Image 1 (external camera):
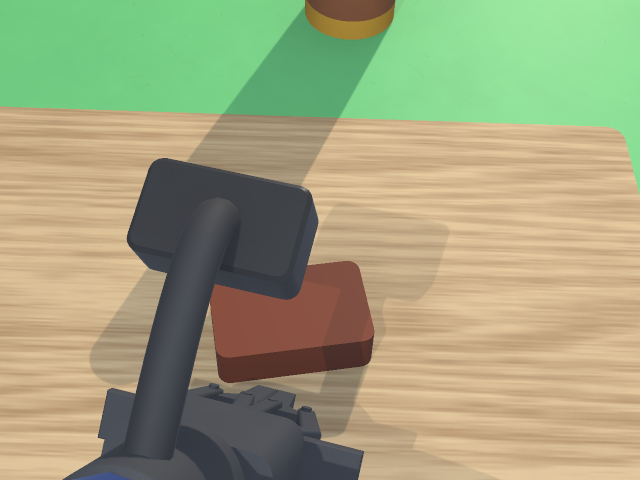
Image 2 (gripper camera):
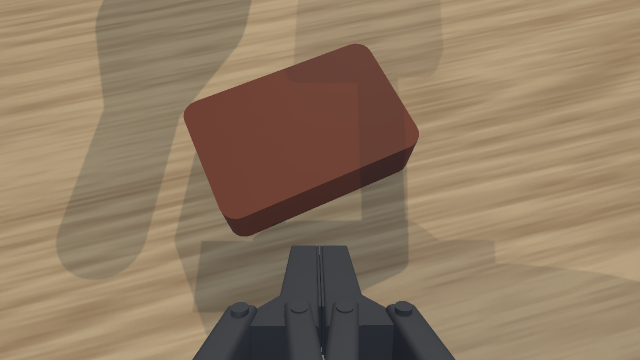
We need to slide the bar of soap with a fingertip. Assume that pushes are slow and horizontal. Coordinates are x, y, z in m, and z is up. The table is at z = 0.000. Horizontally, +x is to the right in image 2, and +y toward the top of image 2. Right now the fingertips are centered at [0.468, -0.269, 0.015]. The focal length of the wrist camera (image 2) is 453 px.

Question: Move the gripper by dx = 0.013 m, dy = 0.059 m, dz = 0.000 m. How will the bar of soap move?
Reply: It slides, and turns counterclockwise by about 25° (seen from above).

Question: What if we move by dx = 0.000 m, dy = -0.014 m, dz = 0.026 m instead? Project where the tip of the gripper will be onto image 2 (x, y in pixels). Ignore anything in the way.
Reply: [320, 296]
